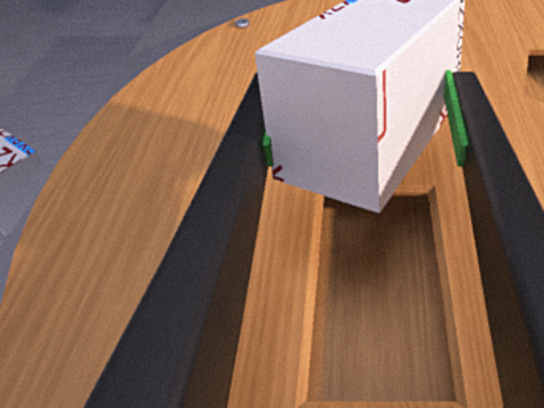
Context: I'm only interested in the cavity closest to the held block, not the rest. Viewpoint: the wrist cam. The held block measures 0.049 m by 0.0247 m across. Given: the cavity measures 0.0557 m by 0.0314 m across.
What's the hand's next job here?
Tilt the held block's upper end 2° to the right and 11° toward the viewer, pivoting on its bottom. Roll it 27° anticlockwise, as seen from its upper end. Move the held block 16.7 mm toward the viewer. Then slide it straight in.

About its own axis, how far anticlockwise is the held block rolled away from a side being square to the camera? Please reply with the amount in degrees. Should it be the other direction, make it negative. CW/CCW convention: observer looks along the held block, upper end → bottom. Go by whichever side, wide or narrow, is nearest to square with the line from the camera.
-26

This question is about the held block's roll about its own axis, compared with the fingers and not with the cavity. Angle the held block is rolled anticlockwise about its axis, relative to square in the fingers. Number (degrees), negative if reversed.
-27

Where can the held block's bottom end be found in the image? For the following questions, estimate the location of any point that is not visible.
(376,137)

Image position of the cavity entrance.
(378,275)

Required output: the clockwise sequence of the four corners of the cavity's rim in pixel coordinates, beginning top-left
(323,189), (429,189), (456,398), (305,398)

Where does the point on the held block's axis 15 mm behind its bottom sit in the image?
(375,80)

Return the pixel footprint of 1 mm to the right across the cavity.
4.0

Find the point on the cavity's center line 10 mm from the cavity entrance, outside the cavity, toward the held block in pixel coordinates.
(378,252)

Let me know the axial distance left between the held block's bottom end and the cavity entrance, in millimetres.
32.2 mm

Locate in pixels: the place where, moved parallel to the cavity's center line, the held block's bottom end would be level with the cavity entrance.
(375,220)
